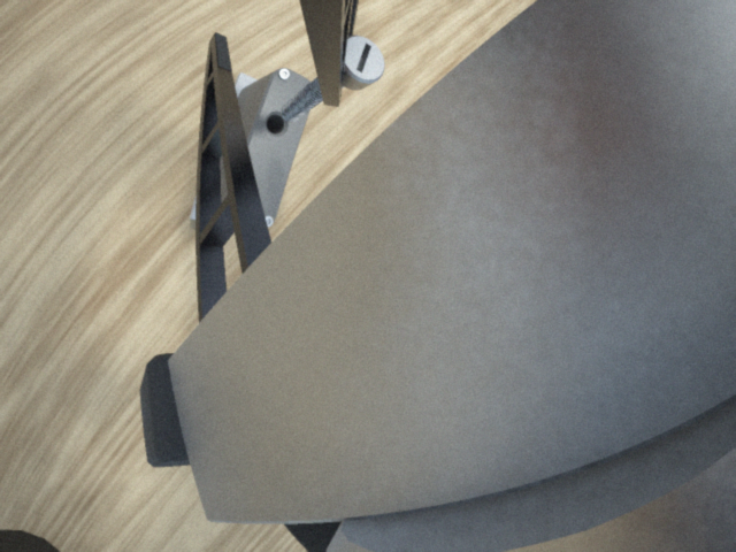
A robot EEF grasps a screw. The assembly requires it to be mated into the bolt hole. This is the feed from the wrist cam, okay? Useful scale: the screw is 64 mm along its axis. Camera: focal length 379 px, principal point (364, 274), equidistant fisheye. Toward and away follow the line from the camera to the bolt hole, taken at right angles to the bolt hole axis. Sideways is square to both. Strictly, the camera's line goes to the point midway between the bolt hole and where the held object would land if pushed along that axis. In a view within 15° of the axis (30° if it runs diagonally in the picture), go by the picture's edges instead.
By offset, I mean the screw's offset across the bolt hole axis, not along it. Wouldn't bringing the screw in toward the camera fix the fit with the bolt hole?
No
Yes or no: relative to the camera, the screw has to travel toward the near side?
No
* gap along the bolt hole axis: 19 mm
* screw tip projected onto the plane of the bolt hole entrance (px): (271, 118)
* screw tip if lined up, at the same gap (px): (294, 119)
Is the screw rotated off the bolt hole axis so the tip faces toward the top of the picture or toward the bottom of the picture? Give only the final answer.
down
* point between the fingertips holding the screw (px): (337, 76)
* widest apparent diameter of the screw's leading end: 19 px
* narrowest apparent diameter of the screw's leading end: 17 px
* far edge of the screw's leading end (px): (297, 110)
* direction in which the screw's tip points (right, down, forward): [-0.56, -0.05, 0.83]
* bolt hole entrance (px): (276, 124)
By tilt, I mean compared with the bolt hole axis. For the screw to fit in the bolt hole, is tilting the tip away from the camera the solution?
No
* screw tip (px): (289, 113)
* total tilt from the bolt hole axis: 11°
